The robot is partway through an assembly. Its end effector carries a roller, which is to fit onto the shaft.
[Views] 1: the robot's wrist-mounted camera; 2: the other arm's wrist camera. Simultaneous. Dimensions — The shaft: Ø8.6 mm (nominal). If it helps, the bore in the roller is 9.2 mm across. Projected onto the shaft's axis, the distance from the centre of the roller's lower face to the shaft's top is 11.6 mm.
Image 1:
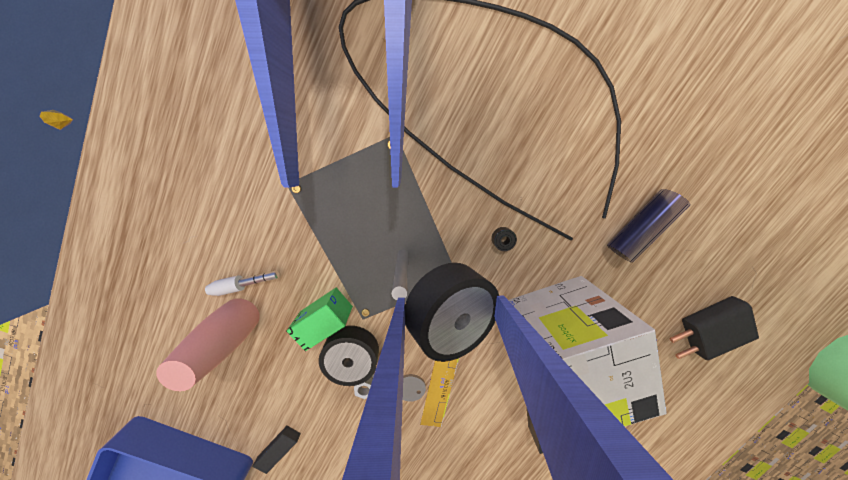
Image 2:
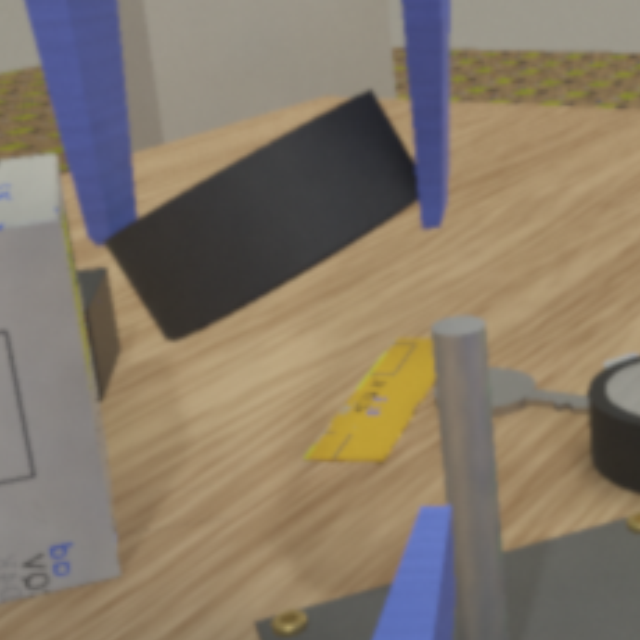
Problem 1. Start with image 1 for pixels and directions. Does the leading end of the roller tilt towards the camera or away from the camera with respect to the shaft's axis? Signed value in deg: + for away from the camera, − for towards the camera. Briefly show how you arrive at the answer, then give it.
Leading end at (442,301)
10 mm back along its center line: (453,312)
If it were straight, that would be at (444,311)
The difference has a component of 2.6 px away from the camera
At about 1.8 px/mm, that's 2.6 / 1.8 = 1.4 mm
Its rear end leans asin(1.4 / 10) = 8° that way, so its leading end points towards the camera
Answer: -8

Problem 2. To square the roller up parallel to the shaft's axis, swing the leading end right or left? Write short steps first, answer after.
Leading end at (442,301)
10 mm back along its center line: (453,312)
If it were straight, that would be at (444,311)
The difference has a component of 9.0 px right
At about 2.03 px/mm, that's 9.0 / 2.03 = 4.4 mm
Its rear end leans asin(4.4 / 10) = 26° that way, so its leading end points left
Answer: right
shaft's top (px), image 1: (399,293)
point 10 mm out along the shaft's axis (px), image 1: (398,302)
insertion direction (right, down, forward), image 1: [-0.04, -0.29, 0.96]
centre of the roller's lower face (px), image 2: (302,264)
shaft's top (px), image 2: (458,325)
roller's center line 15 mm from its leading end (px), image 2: (250,180)
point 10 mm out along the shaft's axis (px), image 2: (453,264)
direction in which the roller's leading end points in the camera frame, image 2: [0.49, 0.86, 0.15]
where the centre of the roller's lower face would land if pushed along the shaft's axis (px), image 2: (310,335)
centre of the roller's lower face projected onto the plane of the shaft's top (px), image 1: (440,291)
